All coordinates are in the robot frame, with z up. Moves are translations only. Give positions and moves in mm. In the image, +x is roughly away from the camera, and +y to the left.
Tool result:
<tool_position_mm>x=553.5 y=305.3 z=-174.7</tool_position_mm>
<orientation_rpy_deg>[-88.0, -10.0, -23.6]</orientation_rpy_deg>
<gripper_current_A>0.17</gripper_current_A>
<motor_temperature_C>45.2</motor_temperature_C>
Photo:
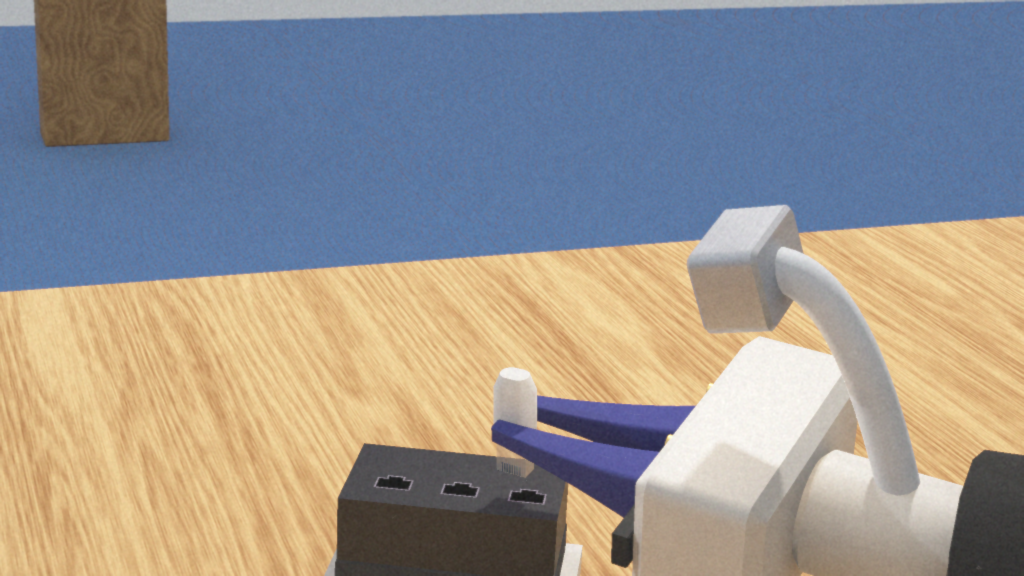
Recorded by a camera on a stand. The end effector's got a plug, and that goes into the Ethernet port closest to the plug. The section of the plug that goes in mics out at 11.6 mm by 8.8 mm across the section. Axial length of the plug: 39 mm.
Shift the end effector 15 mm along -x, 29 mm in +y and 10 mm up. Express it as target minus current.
x=-15.0 y=29.0 z=10.0
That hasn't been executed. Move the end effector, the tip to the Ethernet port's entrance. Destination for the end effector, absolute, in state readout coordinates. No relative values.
x=553.5 y=300.5 z=-185.3
